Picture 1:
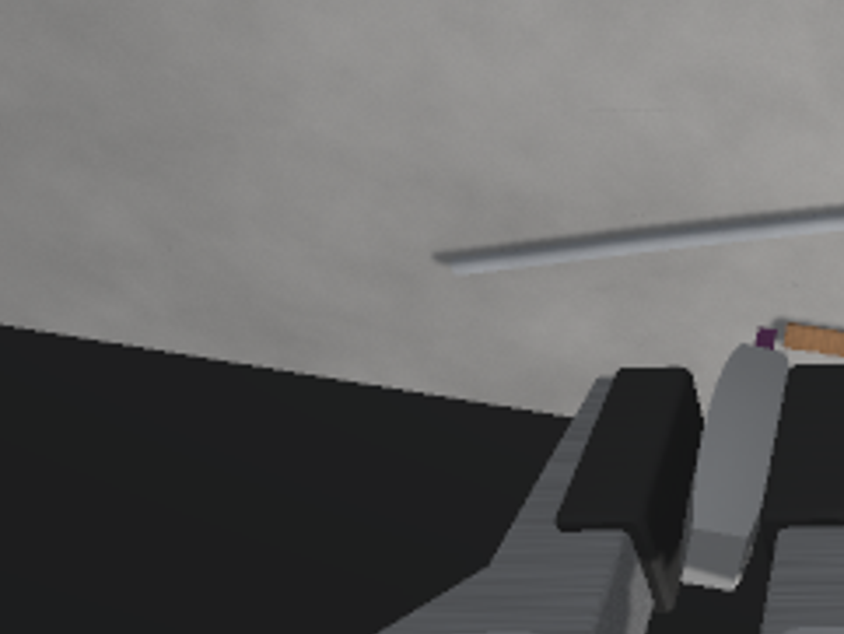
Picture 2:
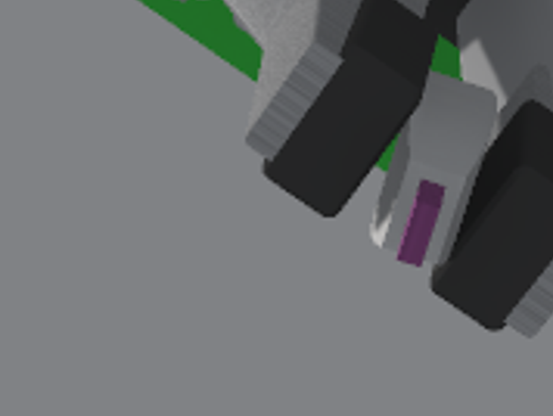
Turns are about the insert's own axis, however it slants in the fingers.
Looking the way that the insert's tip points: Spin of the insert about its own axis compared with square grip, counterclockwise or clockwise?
clockwise
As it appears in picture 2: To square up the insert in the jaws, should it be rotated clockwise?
yes
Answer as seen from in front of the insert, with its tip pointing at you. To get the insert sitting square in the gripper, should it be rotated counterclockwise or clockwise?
clockwise
